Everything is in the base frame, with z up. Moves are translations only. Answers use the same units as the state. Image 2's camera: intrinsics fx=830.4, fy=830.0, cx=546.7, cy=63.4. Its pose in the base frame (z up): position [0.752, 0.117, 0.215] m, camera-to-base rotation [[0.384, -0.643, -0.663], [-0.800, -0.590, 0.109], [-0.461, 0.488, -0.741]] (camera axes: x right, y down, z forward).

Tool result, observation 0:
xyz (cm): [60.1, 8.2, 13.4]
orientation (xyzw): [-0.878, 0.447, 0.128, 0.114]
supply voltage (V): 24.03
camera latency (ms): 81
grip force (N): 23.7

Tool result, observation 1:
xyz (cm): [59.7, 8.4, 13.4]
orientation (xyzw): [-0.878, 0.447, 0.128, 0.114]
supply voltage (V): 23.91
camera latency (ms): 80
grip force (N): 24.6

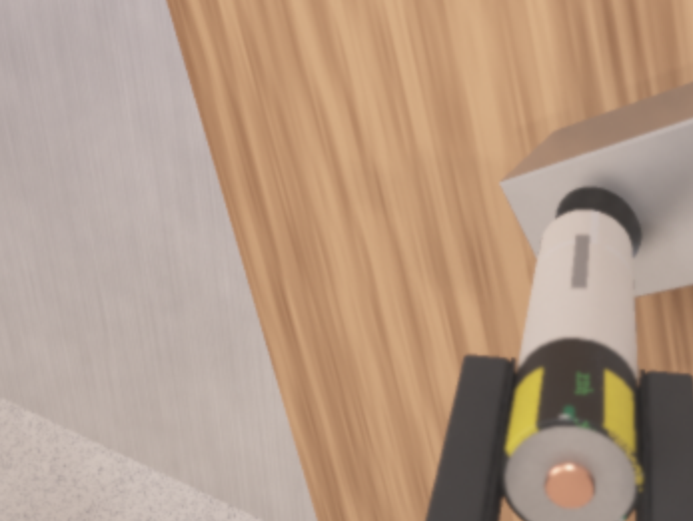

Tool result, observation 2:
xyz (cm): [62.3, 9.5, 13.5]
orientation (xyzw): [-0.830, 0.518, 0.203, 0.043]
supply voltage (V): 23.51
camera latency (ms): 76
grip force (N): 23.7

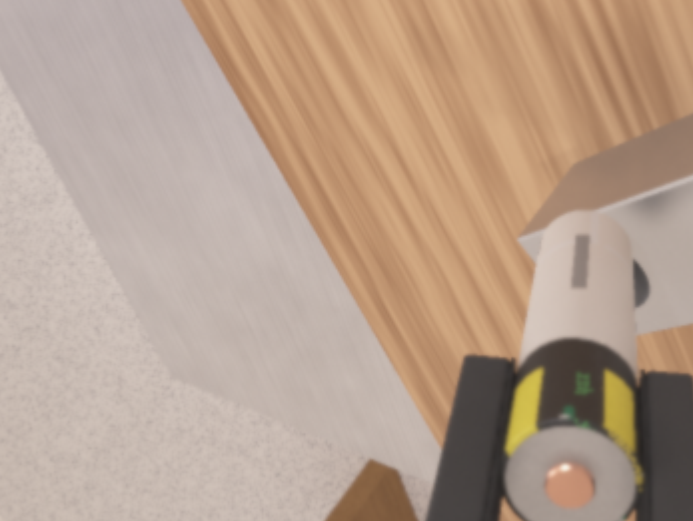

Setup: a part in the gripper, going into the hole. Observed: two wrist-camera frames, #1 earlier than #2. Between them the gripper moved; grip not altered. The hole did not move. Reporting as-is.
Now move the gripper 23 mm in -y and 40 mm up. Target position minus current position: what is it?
[0.0, -2.3, 4.0]
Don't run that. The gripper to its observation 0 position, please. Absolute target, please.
[60.1, 8.2, 13.4]
